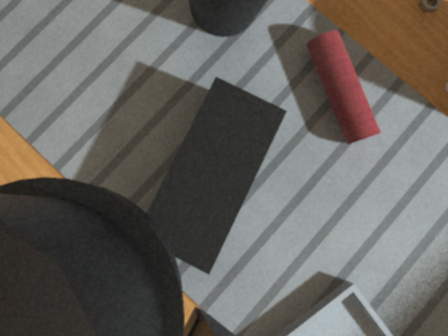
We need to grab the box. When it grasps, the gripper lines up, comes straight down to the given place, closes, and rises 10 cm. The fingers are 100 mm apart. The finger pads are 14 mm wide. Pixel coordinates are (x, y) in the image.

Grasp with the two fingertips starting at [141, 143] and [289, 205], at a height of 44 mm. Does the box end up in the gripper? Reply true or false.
false
